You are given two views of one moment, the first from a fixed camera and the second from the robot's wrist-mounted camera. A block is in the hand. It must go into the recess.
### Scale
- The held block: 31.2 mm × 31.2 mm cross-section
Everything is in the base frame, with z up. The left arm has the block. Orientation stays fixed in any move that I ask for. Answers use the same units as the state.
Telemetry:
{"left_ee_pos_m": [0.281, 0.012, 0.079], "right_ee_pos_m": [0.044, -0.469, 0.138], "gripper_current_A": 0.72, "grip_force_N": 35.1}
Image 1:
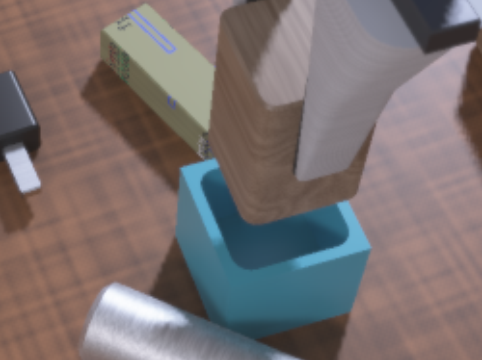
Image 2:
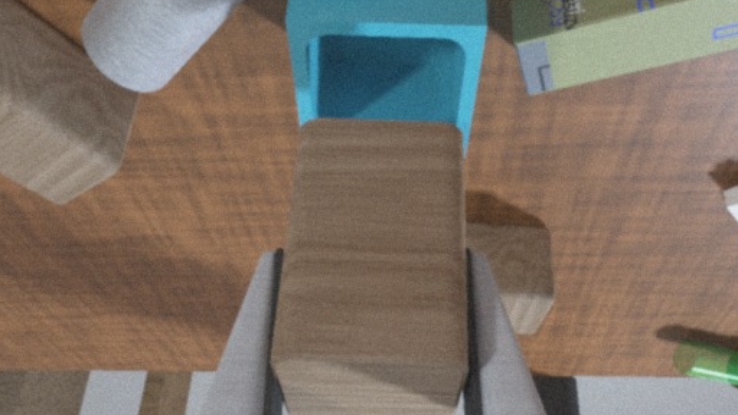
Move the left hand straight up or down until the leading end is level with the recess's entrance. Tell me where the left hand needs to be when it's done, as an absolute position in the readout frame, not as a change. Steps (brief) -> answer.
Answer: Now at [0.281, 0.012, 0.079]
Move by [0.000, 0.000, -0.021]
x: 0.281 + 0.000 = 0.281
y: 0.012 + 0.000 = 0.012
z: 0.079 - 0.021 = 0.058
So: [0.281, 0.012, 0.058]
